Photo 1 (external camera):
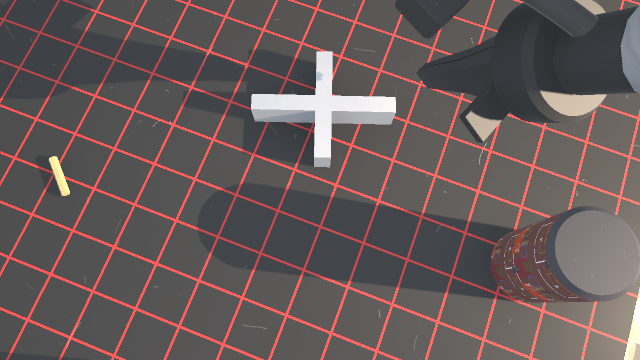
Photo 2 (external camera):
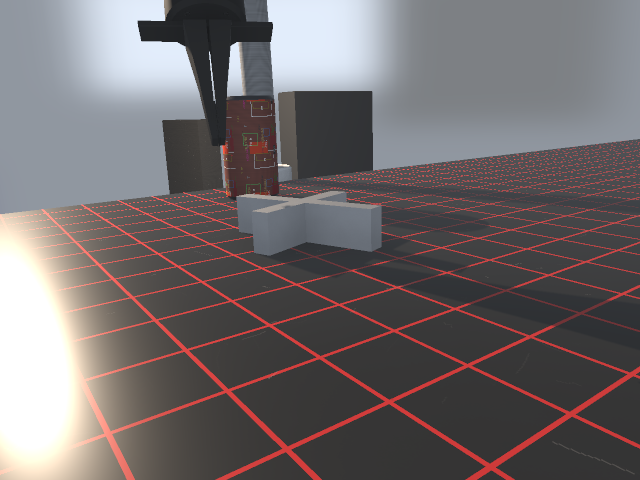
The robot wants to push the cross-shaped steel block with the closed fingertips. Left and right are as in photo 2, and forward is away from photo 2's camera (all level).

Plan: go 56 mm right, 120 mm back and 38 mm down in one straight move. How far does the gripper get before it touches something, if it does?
All the way
